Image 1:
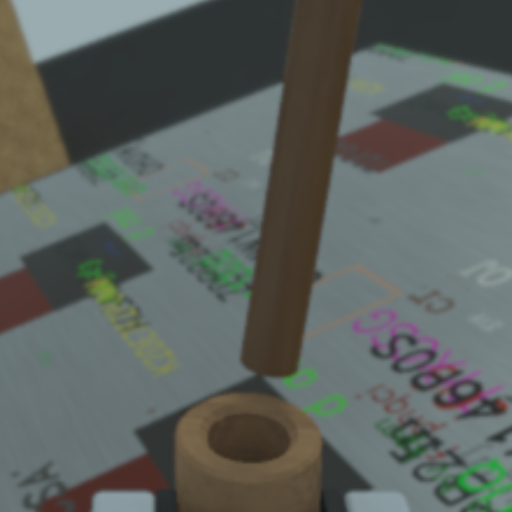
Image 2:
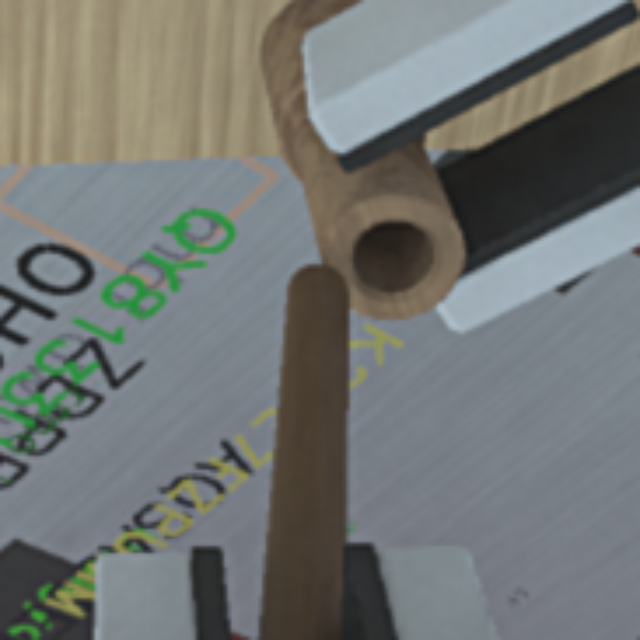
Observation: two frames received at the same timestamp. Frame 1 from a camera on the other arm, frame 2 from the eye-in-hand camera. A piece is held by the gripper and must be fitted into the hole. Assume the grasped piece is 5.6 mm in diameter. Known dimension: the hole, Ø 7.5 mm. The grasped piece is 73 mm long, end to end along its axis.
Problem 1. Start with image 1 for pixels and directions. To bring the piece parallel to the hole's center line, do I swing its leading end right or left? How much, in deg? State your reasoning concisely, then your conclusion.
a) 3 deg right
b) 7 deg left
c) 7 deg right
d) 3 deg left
Leading end at [269, 363]
30 mm back along its center line: [319, 55]
If it were straight, that would be at [277, 59]
The difference has a component of 43.2 px right
At about 11.67 px/mm, that's 43.2 / 11.67 = 3.7 mm
Its tail end leans asin(3.7 / 30) = 7° that way, so its leading end points left
=> c
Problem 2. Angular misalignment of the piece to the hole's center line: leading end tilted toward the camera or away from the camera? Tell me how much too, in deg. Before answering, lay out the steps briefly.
If it were straight, the piece would be seen about 58° from end-on
It's seen about 63° from end-on
Its tail end leans 63 - 58 = 5° away from the camera, so its leading end points toward the camera
=> Toward, 5 deg
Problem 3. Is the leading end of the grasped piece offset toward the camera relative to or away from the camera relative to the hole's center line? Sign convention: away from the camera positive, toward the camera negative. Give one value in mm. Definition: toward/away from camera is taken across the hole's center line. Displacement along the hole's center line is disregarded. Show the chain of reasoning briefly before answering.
Image 1: leading end at [269, 363], hole at [248, 432]
Image 2: leading end at [317, 292], hole at [394, 260]
Let g be the gap along the axis, d the offset away from image 1's camera, and s the offset to the right in image 1
s ≈ 1.7 mm
In image 1 it looks 6.3 mm out along the axis: 0.81 g + 0.58 d - 0.01 s = 6.3
In image 2 it looks -7.4 mm across the axis (right is positive): -0.99 d - 0.14 s = -7.4
Solving: g = 2.6 mm, d = 7.2 mm
=> +7.2
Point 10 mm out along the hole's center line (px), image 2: [412, 316]
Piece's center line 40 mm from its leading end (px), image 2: [306, 547]
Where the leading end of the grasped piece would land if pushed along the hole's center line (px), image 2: [314, 277]
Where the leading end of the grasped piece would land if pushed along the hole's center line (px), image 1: [268, 387]
